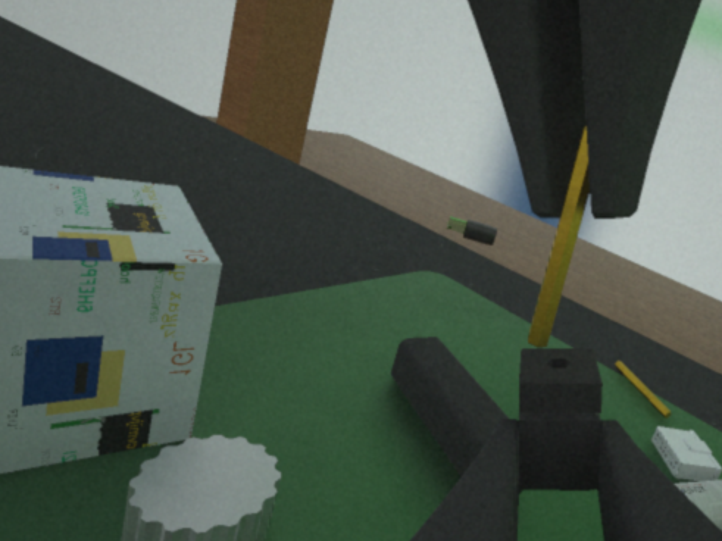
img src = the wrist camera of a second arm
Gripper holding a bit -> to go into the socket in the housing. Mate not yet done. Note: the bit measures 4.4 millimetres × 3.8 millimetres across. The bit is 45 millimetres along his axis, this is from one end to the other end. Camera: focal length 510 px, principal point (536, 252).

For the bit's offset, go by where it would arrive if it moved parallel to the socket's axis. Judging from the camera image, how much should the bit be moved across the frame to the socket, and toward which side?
4.3 mm toward the right
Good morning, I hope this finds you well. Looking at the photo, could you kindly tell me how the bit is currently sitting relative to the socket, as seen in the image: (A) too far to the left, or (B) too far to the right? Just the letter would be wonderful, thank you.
A
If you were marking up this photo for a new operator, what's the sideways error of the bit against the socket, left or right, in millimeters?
Left, 4.3 mm
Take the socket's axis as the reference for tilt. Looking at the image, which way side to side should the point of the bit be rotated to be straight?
Right
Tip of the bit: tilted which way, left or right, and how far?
14° to the left
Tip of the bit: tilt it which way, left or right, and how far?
14° to the right
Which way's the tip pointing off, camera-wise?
Toward the camera.
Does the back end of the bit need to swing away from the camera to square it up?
No
